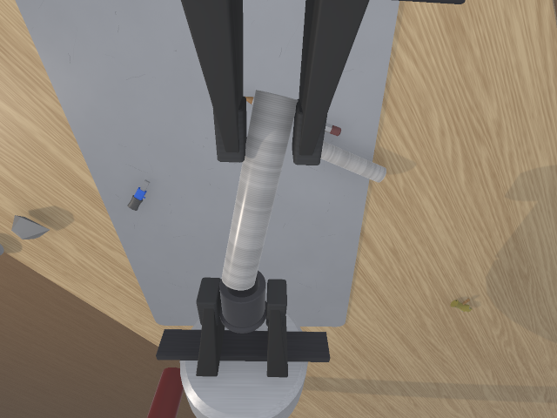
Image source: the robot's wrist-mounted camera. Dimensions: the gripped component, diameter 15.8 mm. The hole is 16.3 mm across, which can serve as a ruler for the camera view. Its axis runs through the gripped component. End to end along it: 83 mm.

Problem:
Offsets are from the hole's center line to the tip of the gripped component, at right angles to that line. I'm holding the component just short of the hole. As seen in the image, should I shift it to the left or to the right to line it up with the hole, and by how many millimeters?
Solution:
To the right, 2.0 mm
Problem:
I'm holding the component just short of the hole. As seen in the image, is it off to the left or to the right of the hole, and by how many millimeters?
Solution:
To the left, 2.0 mm
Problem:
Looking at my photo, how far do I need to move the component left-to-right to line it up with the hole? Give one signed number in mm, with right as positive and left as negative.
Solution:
+2.0 mm
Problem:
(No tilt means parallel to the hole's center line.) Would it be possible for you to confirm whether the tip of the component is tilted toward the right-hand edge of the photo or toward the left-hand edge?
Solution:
It is tilted toward the left-hand edge.
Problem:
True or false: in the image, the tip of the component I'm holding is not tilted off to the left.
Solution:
False
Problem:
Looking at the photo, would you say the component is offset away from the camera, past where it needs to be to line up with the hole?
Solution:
No
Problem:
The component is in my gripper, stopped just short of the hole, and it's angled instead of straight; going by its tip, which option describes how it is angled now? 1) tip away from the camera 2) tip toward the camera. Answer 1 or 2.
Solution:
2
